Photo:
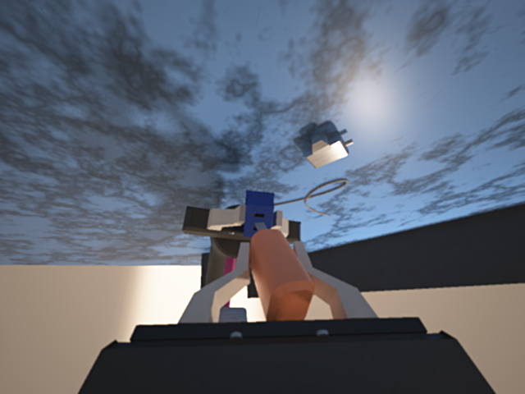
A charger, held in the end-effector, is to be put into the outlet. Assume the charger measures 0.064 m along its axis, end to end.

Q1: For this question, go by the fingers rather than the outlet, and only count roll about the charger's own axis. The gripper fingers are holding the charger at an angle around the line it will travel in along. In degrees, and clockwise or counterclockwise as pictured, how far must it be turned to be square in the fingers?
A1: 8.5 degrees, counterclockwise
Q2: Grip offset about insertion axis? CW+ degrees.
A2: +8.5°
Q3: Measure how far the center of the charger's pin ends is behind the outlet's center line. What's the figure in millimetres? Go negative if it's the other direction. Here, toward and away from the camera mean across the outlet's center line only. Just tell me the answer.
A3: 0.0
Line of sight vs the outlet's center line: 30.8°
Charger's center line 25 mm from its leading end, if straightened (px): (258, 252)
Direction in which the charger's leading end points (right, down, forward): [-0.26, -0.41, 0.87]
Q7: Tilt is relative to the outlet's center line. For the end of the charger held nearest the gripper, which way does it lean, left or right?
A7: right
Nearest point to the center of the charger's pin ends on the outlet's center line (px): (258, 230)
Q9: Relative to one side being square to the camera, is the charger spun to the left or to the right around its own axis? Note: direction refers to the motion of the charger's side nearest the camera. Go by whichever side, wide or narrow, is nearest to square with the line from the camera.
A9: Right
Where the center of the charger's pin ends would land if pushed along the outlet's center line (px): (258, 222)
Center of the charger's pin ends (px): (258, 230)
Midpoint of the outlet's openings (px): (258, 222)
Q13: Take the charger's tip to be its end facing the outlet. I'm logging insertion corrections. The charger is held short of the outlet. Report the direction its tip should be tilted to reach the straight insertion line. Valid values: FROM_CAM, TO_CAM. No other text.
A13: FROM_CAM
